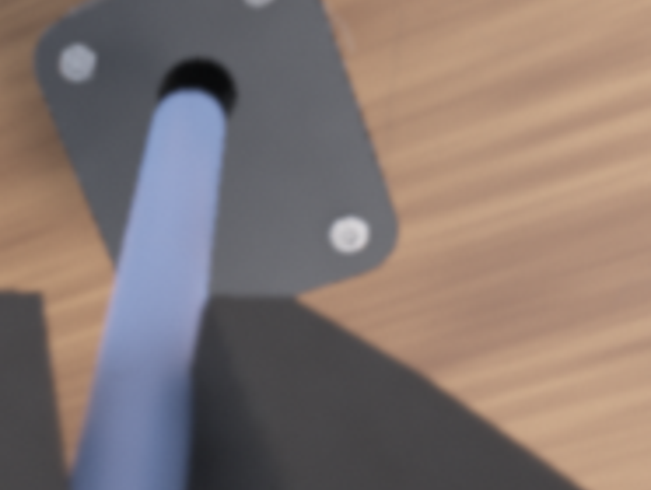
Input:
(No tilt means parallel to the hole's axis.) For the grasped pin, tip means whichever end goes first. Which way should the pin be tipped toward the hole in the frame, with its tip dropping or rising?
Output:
dropping
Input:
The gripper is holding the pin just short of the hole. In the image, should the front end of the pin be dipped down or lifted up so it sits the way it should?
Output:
down
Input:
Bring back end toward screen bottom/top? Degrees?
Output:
Toward screen top, 10°
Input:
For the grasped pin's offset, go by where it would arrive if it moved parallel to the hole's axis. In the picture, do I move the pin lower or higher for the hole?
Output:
Move it higher in the picture.
